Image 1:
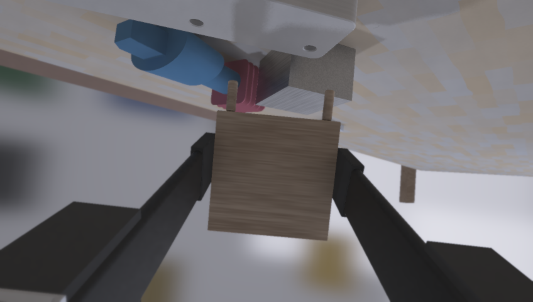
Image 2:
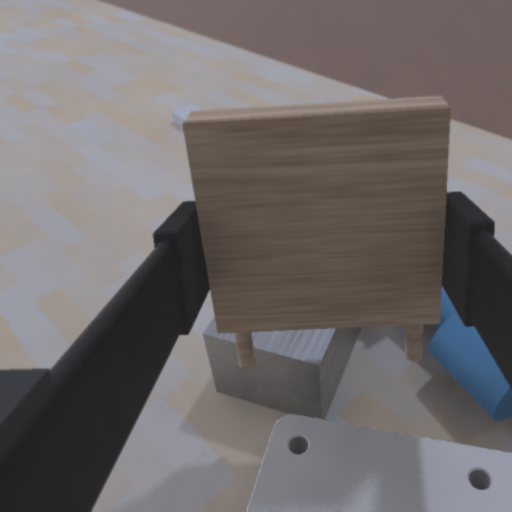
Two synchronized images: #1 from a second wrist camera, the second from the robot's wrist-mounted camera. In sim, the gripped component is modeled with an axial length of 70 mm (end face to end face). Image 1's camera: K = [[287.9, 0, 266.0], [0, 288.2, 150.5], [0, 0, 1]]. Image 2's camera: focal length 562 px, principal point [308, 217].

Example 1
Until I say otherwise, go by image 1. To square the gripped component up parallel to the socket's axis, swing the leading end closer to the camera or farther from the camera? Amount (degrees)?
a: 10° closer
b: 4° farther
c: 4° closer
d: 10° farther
d
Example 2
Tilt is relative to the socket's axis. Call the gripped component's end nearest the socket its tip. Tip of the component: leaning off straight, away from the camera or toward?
Toward
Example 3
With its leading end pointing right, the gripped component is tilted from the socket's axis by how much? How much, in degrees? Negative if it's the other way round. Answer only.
-1
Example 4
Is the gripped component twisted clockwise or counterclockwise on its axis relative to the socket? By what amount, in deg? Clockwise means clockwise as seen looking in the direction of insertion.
counterclockwise, 13°
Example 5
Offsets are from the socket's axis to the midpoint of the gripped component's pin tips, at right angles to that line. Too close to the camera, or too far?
Too far.
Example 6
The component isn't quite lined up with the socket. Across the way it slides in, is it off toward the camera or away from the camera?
away
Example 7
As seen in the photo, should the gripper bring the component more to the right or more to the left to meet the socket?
It should bring it more to the left.
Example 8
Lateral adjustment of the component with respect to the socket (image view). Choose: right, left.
Left
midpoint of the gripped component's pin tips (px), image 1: [281, 85]
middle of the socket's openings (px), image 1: [255, 36]
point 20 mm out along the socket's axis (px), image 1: [250, 86]
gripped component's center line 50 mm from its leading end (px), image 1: [271, 191]
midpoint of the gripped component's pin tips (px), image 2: [330, 361]
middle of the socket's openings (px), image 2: [386, 460]
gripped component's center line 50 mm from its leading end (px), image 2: [320, 193]
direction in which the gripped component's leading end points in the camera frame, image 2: [0.06, 0.89, 0.45]
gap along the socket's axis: 10.7 mm
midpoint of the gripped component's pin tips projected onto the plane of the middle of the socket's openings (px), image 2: [331, 386]
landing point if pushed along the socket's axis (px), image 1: [283, 63]
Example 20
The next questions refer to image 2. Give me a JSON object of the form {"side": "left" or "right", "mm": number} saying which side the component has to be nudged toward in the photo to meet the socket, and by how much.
{"side": "right", "mm": 14.4}
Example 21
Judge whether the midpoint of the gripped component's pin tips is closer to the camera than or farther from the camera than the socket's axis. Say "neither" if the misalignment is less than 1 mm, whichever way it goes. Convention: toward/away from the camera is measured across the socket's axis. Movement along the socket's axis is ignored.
farther
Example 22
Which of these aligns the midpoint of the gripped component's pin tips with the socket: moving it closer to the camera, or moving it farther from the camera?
closer
